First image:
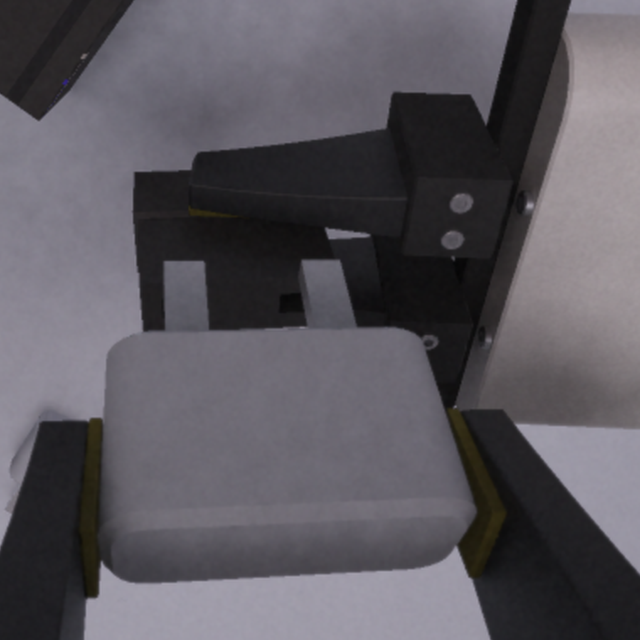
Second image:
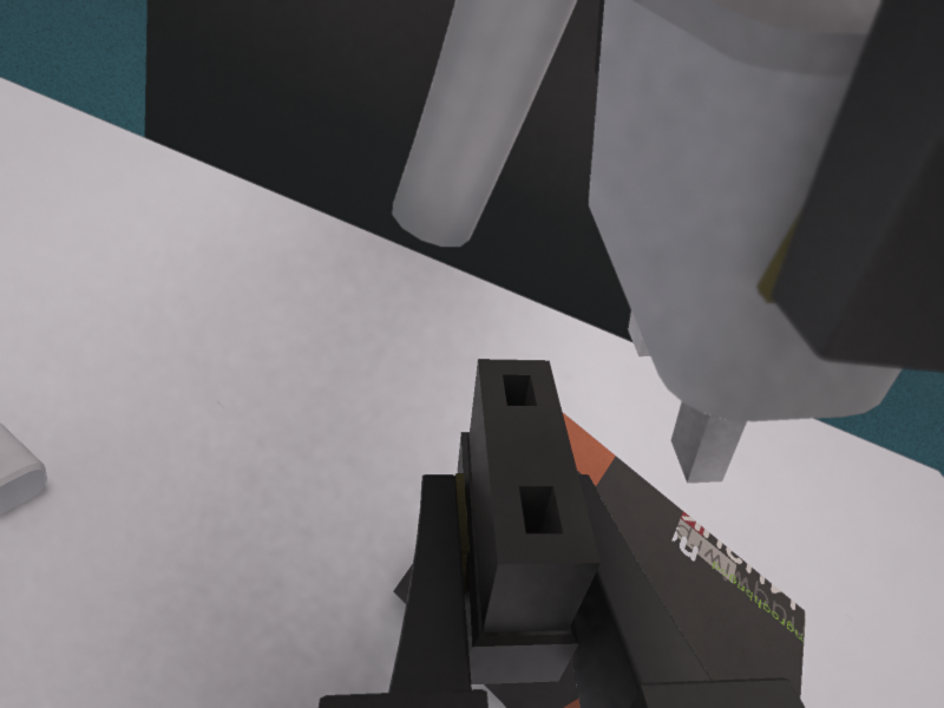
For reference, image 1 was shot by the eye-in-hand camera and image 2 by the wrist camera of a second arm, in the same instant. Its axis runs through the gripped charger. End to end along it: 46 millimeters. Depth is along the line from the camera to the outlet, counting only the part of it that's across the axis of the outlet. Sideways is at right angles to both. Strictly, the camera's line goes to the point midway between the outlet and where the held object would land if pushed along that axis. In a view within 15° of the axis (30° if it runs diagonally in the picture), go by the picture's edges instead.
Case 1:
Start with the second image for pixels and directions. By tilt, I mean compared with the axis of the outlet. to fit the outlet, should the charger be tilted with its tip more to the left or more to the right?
left
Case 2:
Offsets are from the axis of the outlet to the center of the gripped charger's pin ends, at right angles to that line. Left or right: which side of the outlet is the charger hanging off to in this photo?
right
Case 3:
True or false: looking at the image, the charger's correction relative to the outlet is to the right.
False
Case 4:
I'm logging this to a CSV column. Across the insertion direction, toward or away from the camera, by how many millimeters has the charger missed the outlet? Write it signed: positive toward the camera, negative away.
-7.4
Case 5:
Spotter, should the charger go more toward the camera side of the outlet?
Yes
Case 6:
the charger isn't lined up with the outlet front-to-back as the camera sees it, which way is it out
back, away from the camera
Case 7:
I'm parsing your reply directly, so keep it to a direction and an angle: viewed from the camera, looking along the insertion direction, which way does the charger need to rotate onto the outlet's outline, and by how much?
counterclockwise 3°
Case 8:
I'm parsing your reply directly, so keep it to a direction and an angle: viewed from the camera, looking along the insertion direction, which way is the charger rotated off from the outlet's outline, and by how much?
clockwise 3°
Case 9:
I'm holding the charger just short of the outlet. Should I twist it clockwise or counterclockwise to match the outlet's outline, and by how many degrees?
Counterclockwise, 3 degrees.
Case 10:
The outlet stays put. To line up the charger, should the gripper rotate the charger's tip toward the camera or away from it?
Rotate the tip 4° toward the camera.
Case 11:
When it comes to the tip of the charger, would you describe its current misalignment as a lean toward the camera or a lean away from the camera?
Away
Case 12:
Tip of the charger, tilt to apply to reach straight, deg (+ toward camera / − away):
4°
